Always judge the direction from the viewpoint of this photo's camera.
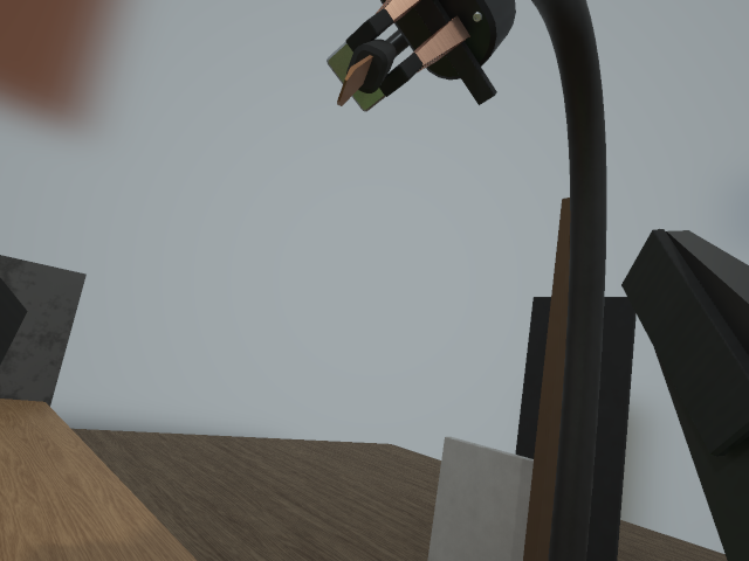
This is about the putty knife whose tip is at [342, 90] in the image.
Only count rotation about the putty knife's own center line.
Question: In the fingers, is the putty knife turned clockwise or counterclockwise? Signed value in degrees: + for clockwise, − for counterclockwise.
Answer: -30
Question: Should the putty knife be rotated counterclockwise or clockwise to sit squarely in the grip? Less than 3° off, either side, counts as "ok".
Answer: Clockwise
